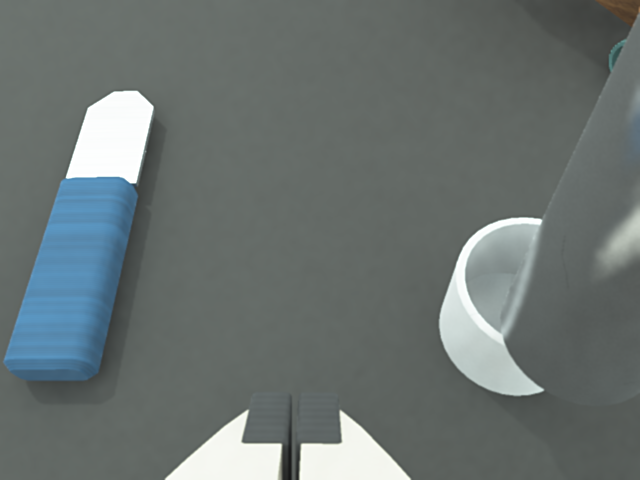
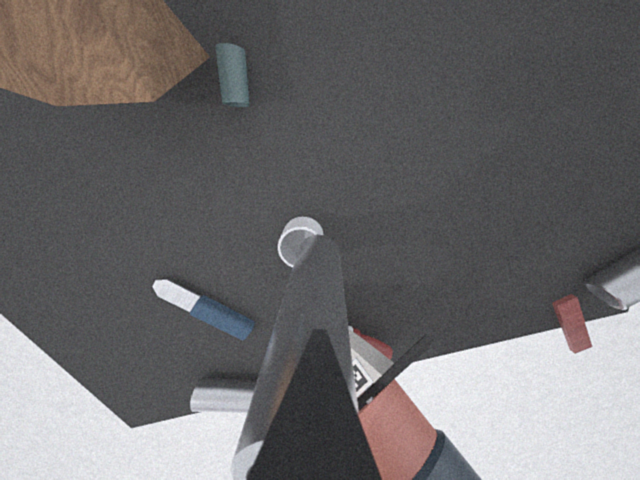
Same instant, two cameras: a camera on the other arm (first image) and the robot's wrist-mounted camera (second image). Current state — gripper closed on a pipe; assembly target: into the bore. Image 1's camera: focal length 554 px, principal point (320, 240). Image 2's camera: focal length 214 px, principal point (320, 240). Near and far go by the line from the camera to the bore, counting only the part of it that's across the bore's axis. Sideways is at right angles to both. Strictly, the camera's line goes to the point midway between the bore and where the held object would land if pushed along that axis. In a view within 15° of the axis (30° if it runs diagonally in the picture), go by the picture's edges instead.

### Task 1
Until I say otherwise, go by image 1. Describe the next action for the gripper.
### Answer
Swing the pipe's tail end 2° to the right, pivoting on its tip. Shift the pipe 12 mm to the left and 6 mm further from the camera. Then guide it straight in.
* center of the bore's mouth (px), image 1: (536, 281)
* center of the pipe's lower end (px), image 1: (577, 331)
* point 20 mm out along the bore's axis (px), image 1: (566, 233)
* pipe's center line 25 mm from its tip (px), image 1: (626, 268)
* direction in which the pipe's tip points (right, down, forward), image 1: [0.05, 0.56, 0.82]
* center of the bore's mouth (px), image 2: (301, 248)
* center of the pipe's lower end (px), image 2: (318, 254)
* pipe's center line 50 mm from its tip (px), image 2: (315, 293)
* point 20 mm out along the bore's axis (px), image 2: (298, 261)
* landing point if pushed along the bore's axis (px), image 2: (318, 252)
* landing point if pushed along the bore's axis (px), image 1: (573, 335)
